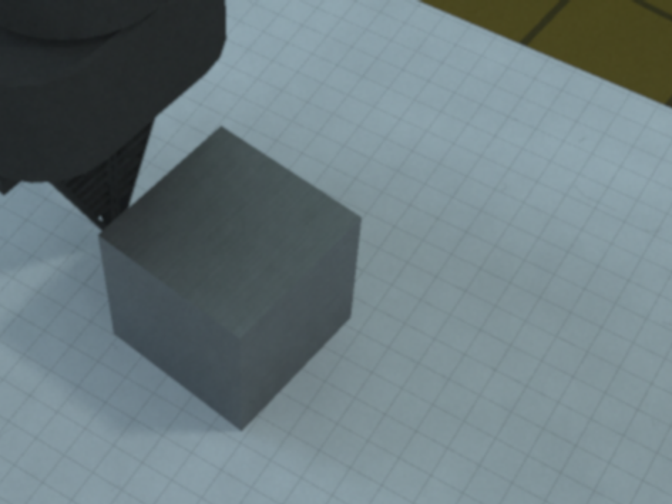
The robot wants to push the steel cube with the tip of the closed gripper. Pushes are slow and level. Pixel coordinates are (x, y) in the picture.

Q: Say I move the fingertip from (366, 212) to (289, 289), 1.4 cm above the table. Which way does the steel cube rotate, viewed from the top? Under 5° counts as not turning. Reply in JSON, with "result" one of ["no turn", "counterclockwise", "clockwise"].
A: {"result": "clockwise"}
